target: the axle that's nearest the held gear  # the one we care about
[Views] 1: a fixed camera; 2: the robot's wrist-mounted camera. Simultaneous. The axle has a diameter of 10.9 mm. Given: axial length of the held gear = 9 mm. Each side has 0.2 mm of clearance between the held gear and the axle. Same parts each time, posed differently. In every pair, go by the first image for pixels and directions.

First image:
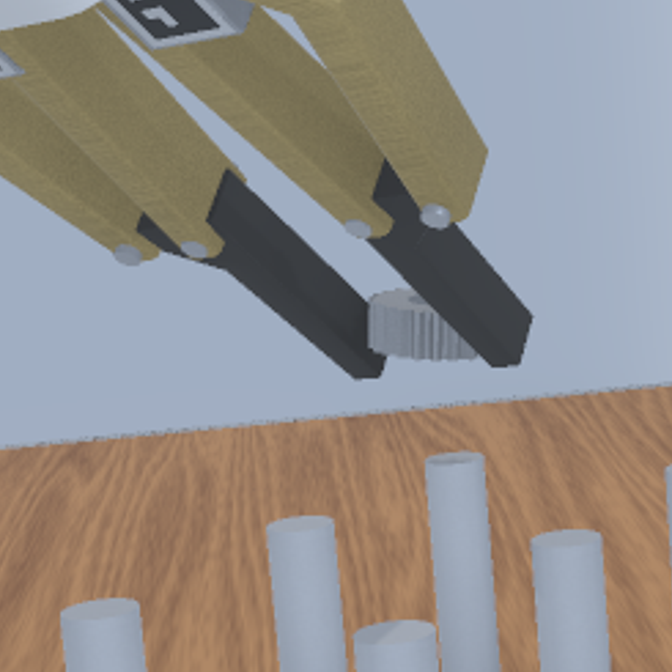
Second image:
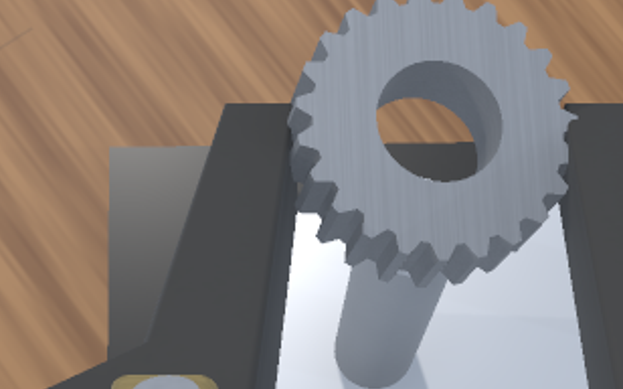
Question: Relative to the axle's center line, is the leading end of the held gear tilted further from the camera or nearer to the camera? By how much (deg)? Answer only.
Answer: 4° further
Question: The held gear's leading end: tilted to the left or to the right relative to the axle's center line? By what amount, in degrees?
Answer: 6° left
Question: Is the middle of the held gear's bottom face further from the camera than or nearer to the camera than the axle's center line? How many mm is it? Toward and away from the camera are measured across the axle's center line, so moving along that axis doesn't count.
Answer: 1.0 mm further
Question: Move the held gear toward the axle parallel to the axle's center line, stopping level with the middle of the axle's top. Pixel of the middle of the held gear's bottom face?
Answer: (446, 457)

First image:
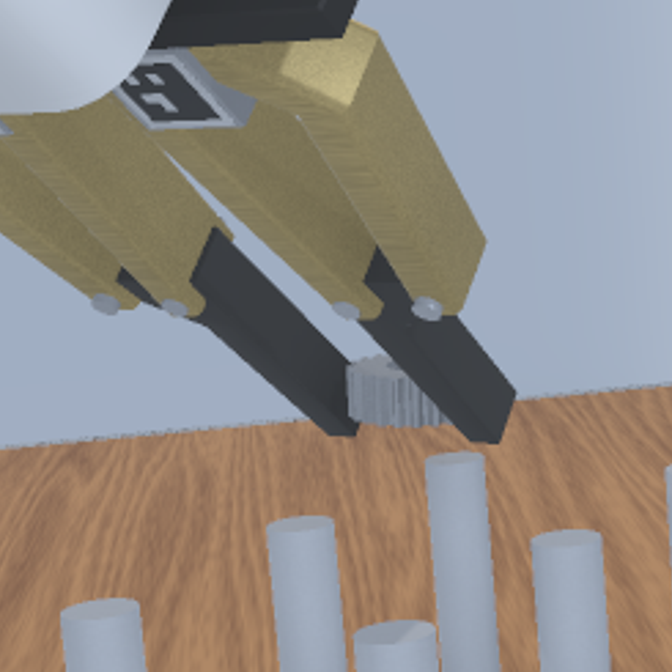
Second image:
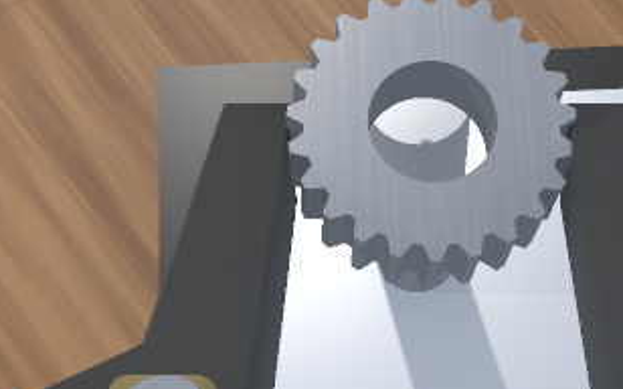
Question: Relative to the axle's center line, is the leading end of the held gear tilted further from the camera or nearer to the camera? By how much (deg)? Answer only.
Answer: 2° further
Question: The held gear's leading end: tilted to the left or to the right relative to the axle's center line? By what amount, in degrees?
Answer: 3° left
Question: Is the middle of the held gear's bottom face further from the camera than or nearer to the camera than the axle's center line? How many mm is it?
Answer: 9.0 mm nearer
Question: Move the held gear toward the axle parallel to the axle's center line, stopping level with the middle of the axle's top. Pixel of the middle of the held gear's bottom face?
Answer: (424, 470)

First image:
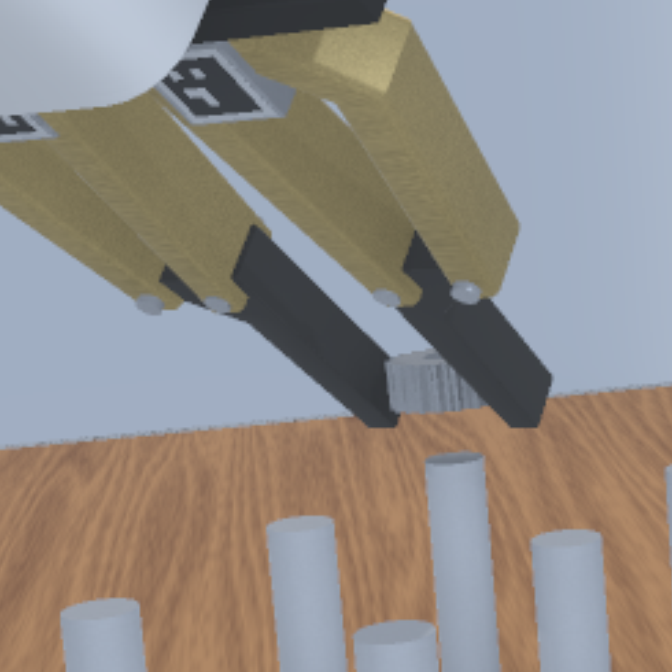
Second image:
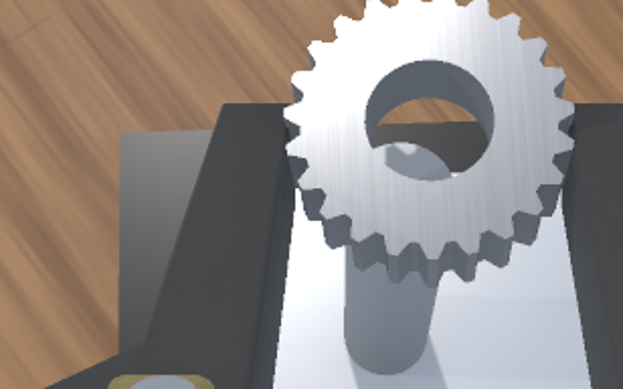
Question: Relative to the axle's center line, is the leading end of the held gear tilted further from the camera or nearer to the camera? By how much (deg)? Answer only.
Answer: 1° nearer
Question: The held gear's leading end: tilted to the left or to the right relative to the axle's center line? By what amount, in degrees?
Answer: 2° right
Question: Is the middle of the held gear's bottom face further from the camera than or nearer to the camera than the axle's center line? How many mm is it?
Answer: 1.2 mm nearer
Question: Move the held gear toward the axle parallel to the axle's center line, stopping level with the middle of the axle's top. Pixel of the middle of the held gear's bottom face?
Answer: (463, 458)

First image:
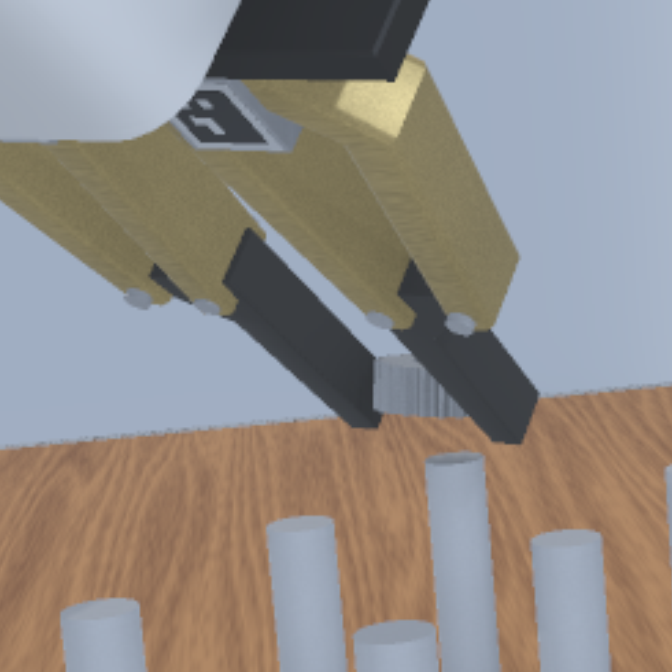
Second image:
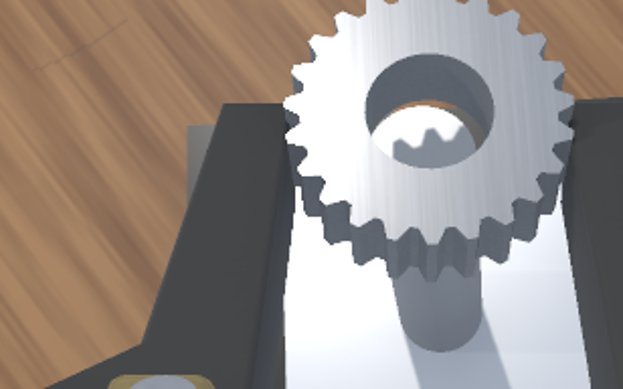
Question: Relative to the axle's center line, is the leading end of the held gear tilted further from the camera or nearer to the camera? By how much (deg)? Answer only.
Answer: 2° nearer
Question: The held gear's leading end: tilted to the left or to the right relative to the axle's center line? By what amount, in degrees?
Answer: 5° left
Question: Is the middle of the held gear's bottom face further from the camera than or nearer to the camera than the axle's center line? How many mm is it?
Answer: 3.7 mm nearer
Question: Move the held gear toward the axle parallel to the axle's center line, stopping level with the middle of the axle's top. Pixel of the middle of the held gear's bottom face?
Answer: (447, 462)
